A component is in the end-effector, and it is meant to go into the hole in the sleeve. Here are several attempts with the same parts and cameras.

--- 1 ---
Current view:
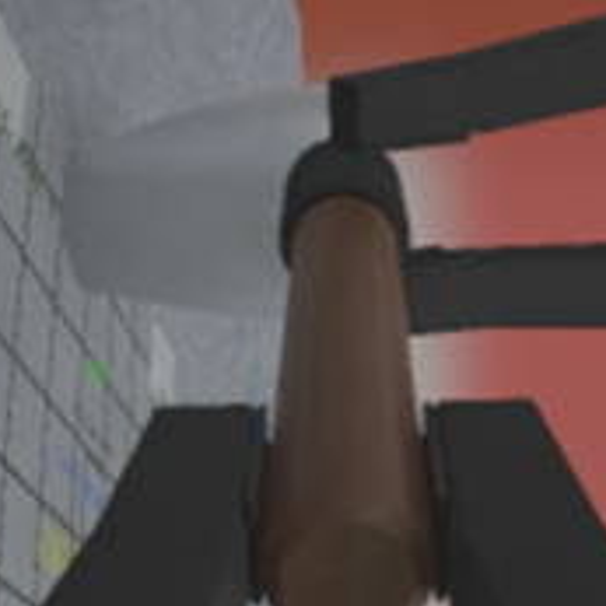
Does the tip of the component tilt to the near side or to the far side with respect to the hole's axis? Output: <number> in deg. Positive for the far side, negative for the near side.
0
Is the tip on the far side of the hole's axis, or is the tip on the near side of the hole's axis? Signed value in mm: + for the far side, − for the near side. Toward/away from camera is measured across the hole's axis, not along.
0

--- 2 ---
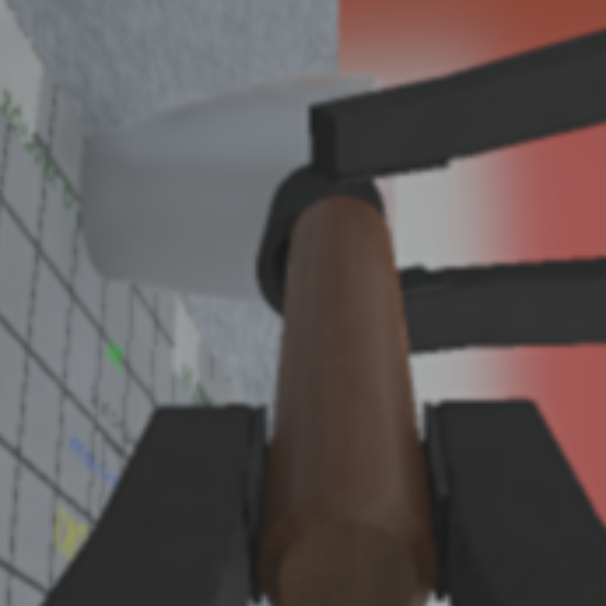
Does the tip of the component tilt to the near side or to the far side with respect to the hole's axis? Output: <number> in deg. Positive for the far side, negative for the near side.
2
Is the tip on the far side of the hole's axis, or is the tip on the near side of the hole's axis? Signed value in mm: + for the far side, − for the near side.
-5

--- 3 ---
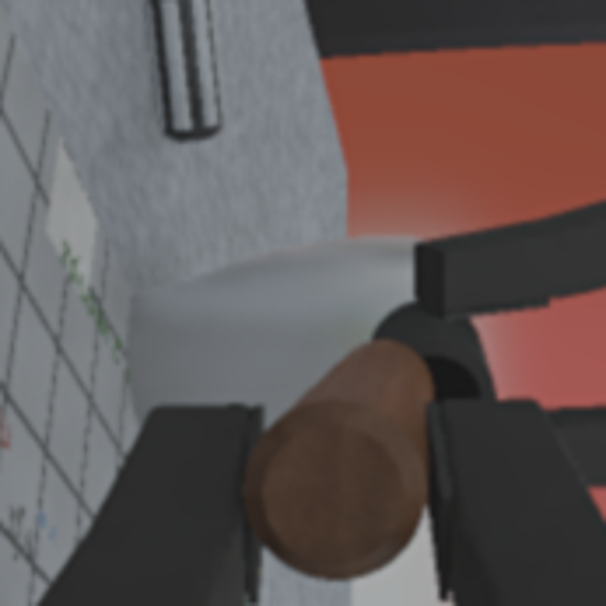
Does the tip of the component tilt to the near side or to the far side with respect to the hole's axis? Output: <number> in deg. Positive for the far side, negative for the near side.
12
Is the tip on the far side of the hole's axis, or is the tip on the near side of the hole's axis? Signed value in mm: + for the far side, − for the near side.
-3

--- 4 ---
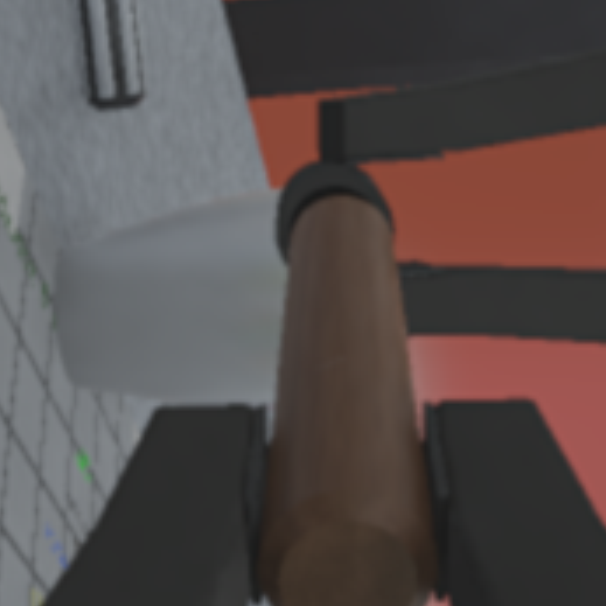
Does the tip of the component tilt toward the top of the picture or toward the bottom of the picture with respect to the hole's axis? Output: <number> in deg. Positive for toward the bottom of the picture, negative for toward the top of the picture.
-8
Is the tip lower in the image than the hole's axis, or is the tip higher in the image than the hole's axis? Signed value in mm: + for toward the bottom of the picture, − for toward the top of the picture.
-2

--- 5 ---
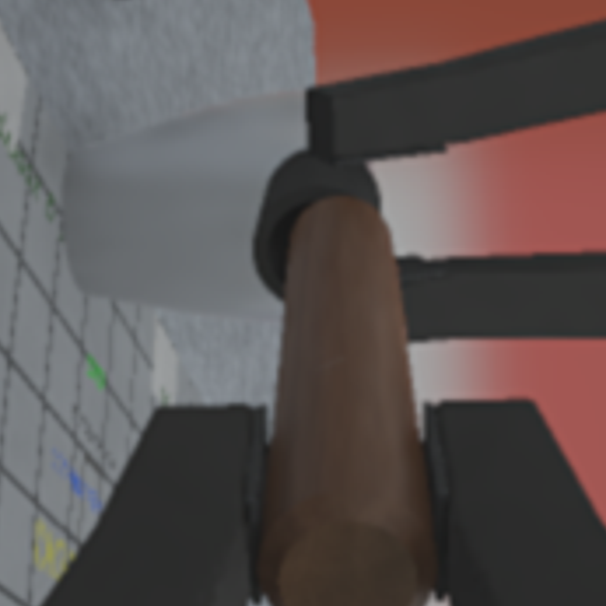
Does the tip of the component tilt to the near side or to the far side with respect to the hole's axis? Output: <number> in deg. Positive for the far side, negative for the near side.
0
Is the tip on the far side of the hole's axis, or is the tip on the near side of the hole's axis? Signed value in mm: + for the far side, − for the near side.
-2

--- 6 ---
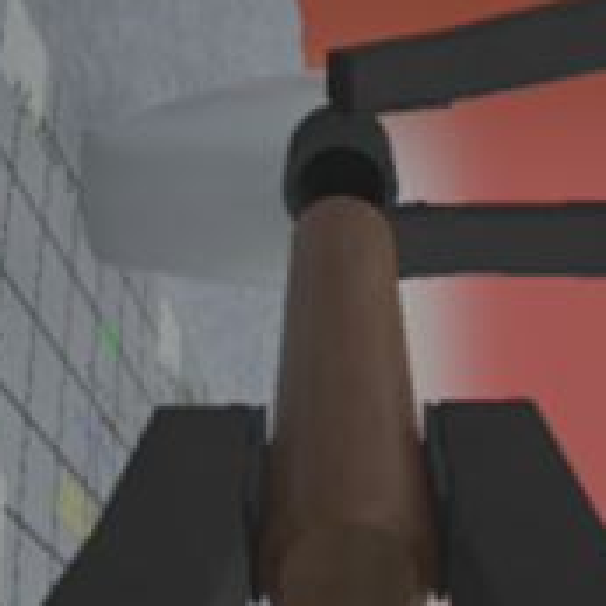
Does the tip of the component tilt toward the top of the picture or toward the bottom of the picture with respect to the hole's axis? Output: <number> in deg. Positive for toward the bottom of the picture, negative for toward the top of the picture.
0
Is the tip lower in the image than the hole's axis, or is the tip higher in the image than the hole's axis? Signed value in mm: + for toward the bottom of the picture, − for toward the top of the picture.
0

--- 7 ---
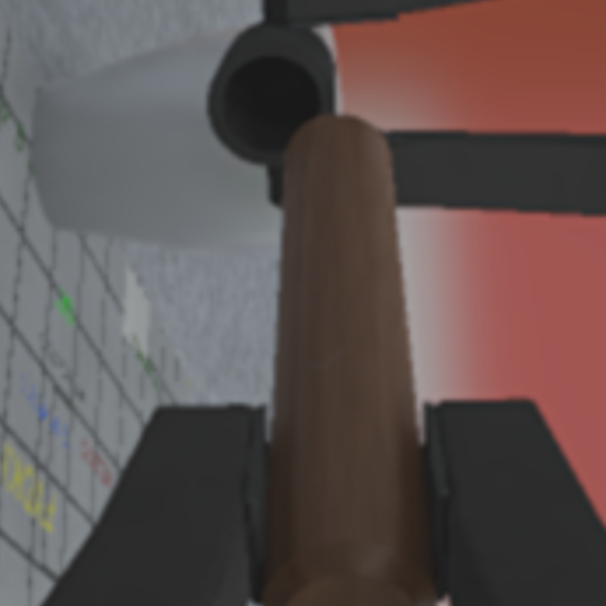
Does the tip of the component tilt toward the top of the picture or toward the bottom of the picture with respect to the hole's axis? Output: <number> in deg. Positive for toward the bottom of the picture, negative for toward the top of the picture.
-10
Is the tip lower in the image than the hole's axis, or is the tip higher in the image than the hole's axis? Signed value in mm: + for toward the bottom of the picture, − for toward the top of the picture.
5

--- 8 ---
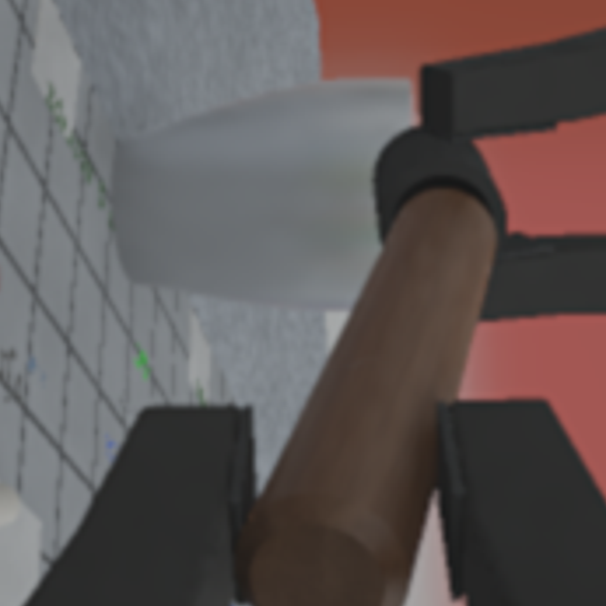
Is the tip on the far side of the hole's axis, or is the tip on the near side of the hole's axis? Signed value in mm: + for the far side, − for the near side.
0
